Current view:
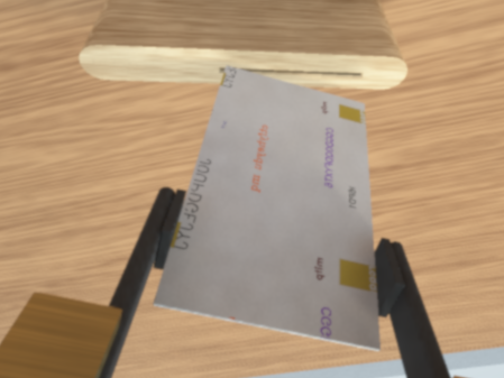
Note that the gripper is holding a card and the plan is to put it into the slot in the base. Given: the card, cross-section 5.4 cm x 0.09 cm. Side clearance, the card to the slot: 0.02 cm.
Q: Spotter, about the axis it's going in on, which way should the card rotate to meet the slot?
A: Counterclockwise

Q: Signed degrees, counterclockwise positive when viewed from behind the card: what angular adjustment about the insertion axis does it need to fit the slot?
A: +11

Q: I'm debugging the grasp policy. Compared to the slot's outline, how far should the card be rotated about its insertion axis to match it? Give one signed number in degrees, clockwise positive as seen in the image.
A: -11°

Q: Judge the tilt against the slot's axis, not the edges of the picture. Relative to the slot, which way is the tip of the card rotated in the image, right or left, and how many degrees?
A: Right, 8 degrees

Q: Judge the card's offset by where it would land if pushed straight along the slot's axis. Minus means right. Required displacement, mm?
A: 1.1 mm

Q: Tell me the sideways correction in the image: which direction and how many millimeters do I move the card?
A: Left, 1.1 mm

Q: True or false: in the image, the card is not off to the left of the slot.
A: True
